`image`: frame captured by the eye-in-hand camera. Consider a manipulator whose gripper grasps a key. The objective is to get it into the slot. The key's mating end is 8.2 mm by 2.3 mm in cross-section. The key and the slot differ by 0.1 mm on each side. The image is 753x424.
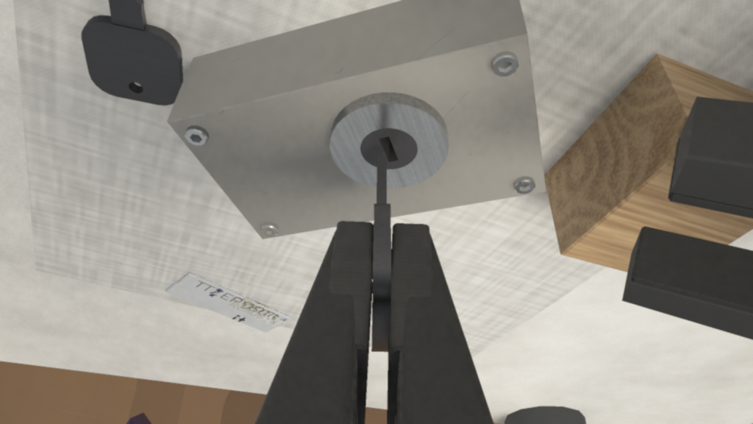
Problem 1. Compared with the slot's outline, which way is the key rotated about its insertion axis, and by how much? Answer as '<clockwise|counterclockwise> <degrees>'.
clockwise 19

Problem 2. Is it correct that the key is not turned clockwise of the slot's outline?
No

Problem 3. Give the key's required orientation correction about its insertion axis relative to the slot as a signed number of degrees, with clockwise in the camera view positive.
-19°

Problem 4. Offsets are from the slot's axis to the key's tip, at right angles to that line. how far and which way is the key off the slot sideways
1.7 mm left

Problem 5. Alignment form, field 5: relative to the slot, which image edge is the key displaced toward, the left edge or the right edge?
Left edge

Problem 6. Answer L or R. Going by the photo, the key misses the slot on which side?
L

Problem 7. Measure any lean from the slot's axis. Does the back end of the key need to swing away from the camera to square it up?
Yes

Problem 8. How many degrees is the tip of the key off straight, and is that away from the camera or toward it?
3°, away from the camera
